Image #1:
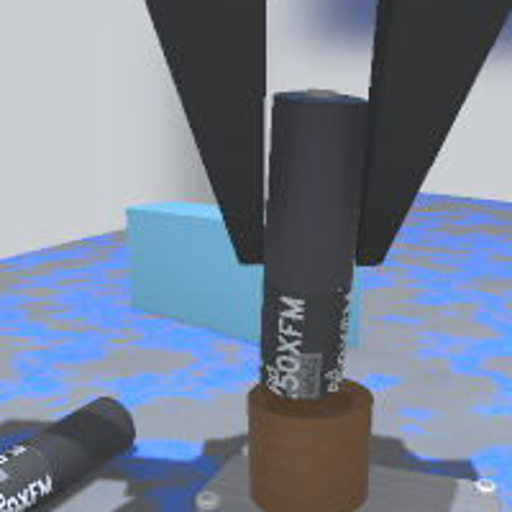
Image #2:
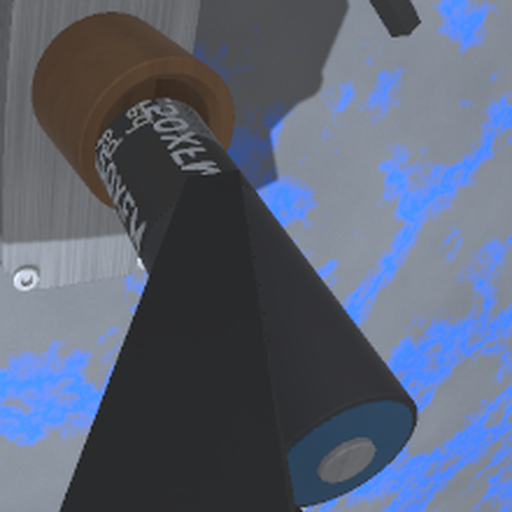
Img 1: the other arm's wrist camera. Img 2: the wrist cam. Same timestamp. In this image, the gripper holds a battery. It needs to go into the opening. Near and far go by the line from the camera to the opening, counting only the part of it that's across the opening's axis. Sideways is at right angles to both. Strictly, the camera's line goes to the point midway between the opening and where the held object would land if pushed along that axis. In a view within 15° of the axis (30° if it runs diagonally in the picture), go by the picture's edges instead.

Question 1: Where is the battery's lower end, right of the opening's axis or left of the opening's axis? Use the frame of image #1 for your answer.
left
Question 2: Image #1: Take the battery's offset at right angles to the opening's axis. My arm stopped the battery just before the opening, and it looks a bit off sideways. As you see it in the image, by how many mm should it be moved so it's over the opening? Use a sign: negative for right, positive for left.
-2.6 mm
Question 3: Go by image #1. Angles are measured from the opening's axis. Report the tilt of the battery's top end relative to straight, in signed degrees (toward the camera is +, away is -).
+8°
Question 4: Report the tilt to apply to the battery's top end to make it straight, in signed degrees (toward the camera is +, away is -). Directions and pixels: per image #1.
-8°
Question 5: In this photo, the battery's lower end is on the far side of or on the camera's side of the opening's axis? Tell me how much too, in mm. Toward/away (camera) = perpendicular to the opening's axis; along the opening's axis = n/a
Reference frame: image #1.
4.4 mm to the camera's side
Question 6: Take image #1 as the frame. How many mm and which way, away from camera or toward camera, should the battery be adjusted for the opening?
4.4 mm away from the camera.
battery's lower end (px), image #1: x=300, y=379
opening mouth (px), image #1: x=310, y=394
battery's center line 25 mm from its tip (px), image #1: x=307, y=286
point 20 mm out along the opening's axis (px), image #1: x=311, y=320
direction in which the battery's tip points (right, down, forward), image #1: [-0.07, 0.84, 0.54]
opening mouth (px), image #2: x=161, y=139
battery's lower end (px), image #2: x=151, y=149
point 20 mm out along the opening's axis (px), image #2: x=213, y=188
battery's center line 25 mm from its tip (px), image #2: x=202, y=233
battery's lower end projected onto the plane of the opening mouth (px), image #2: x=137, y=136
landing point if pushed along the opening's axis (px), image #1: x=300, y=400
